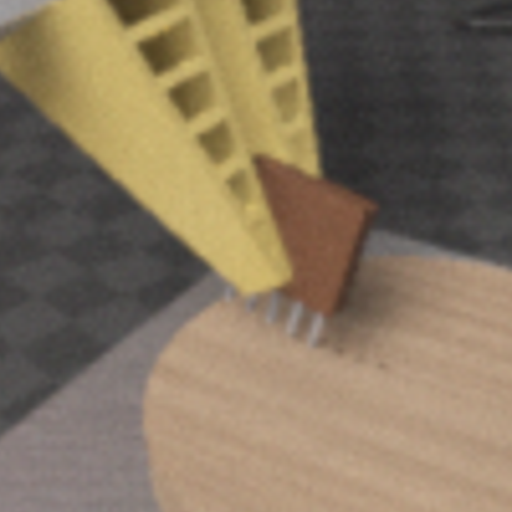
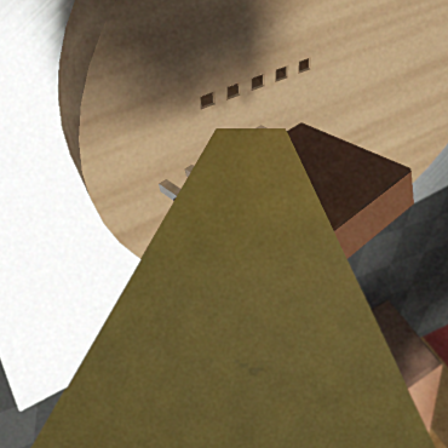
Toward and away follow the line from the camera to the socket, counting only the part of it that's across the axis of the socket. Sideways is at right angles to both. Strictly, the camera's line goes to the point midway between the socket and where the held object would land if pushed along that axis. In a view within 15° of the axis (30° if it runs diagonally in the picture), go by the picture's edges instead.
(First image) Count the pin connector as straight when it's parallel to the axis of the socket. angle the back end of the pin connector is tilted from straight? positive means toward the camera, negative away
-6°
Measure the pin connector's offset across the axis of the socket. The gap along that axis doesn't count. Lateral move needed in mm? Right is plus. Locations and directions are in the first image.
14 mm
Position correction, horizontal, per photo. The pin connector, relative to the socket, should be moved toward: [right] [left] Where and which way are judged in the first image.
Right
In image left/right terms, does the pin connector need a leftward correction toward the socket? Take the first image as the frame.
No
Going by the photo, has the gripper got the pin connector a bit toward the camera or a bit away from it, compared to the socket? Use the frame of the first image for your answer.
A bit away from the camera, 1 mm.
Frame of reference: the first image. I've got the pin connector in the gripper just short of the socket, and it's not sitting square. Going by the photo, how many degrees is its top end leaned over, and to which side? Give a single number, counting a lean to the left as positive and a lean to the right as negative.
-17°
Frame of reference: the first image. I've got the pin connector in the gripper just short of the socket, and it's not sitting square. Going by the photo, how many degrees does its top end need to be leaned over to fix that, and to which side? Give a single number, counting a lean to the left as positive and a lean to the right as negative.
17°
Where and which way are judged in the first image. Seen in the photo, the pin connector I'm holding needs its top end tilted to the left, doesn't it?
Yes
